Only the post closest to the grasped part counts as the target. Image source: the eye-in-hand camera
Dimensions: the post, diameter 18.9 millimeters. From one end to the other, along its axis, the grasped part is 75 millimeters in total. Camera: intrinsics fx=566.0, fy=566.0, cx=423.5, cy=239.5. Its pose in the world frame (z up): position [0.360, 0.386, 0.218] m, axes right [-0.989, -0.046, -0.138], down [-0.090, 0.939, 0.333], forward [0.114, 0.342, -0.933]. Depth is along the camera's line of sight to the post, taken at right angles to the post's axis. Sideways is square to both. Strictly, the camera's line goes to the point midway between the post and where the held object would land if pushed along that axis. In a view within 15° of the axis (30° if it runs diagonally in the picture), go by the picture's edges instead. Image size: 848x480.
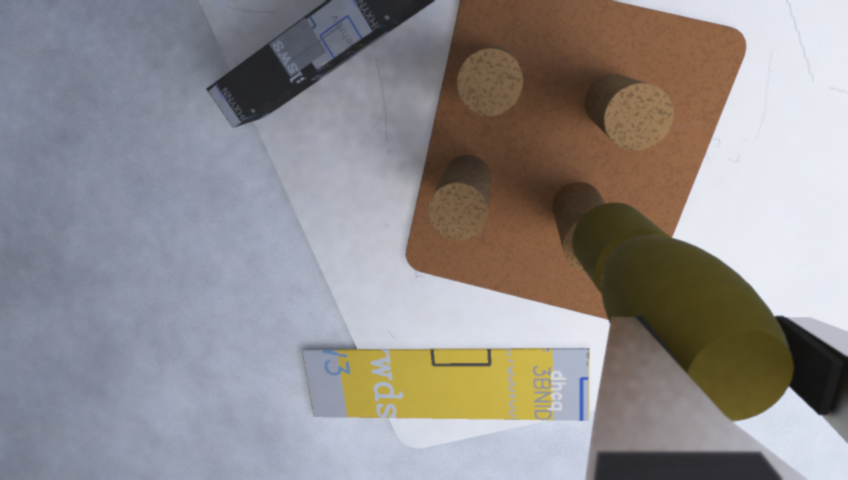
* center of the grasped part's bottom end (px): (610, 238)
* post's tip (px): (594, 245)
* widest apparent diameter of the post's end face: 63 px
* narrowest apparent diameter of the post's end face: 56 px
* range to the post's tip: 18.4 cm
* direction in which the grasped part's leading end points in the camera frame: [0.00, -0.34, 0.94]
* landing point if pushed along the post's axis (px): (609, 236)

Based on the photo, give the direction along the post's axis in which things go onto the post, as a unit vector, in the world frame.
[0.00, 0.00, -1.00]

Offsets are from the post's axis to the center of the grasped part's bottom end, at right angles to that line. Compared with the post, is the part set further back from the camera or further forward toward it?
Further forward

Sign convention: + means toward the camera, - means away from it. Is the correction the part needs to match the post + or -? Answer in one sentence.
The correction is -.

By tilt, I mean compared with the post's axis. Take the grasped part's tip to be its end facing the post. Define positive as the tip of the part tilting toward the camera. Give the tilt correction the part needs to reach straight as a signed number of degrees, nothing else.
-4

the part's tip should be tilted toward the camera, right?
no

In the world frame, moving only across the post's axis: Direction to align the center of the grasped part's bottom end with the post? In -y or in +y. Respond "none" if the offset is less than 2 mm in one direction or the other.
+y

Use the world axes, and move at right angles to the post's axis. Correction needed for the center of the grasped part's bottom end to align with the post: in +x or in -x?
+x

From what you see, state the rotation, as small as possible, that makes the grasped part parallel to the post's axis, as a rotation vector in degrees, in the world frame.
[0, 8, 0]

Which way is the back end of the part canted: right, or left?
It's canted right.

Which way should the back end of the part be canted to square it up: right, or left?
It should be canted left.
